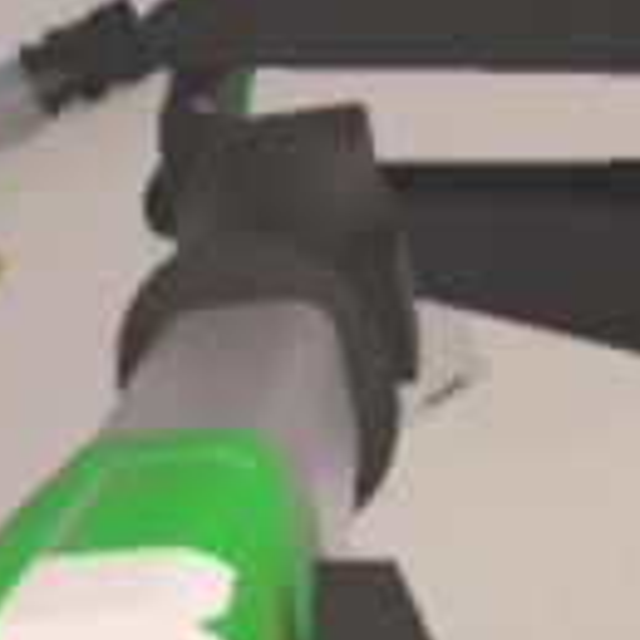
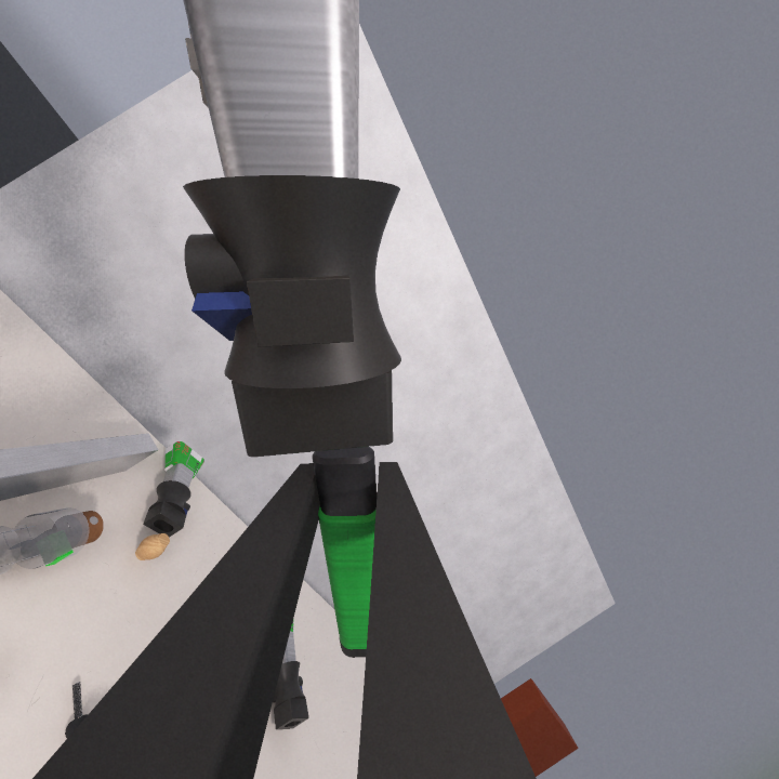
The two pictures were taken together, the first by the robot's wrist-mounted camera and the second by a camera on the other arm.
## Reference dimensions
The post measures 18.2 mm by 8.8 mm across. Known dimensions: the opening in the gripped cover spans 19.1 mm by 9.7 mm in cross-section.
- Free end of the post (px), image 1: (190, 160)
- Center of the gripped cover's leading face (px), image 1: (309, 217)
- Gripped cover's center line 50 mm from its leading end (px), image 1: (250, 419)
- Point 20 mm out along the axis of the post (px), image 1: (174, 218)
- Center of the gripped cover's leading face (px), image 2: (323, 428)
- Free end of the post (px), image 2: (343, 450)
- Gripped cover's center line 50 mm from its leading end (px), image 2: (294, 159)
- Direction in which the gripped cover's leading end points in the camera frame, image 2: [0.02, 0.92, 0.39]
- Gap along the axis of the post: 19.4 mm
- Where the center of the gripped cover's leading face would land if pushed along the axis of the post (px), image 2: (332, 493)
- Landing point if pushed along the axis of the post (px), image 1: (313, 161)
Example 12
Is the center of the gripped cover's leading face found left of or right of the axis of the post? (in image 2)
Left
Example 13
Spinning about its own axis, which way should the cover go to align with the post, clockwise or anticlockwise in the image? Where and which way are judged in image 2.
It should go clockwise.
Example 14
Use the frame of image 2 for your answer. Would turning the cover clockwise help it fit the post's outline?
Yes.
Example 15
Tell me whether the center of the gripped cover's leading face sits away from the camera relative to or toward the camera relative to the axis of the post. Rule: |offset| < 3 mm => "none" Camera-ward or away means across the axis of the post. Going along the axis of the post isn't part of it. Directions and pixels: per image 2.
Toward
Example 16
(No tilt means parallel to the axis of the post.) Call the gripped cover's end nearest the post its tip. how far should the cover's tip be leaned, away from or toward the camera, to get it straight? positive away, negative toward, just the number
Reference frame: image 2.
+4.9°
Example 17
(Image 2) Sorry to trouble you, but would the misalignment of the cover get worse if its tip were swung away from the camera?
No
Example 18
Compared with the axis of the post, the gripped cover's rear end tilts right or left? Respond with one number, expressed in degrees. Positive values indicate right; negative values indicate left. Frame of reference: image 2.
+1.4
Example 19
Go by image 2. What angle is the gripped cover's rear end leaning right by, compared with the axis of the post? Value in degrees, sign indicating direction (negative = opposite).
+1.4
